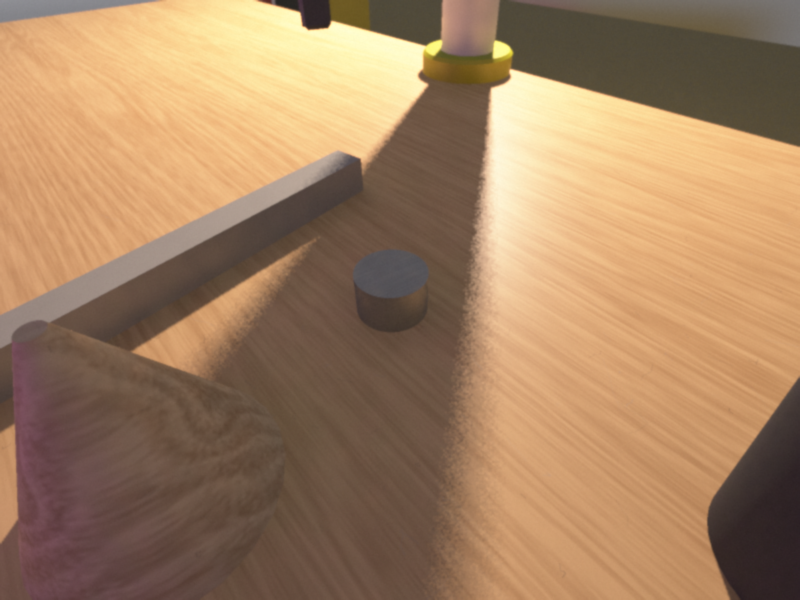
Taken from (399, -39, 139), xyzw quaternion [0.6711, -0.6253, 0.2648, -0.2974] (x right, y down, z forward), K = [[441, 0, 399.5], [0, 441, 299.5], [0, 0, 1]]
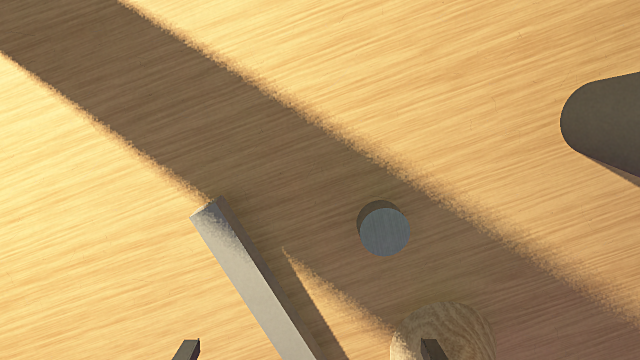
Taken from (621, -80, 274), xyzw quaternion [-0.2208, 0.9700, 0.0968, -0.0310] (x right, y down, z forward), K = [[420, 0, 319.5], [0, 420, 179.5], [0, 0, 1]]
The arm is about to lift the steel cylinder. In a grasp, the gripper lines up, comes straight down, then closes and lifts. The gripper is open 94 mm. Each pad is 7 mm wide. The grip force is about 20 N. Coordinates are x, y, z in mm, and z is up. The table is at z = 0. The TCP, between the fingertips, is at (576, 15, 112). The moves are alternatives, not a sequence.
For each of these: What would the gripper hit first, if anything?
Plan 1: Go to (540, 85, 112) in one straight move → Nothing
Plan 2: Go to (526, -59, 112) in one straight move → Nothing
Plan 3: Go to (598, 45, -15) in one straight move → The table
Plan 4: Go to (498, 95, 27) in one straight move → The cone
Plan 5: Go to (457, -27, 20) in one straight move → Nothing
